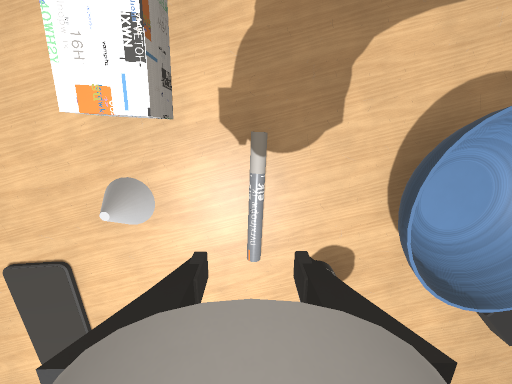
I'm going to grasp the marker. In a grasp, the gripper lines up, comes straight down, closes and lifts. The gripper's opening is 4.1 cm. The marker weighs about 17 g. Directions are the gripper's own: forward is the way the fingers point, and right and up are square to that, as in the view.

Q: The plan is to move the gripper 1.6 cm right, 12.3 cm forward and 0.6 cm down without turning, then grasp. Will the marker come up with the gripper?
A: No

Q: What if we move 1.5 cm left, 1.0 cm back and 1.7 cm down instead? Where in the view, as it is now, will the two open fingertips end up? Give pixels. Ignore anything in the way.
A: [172, 310] and [262, 310]
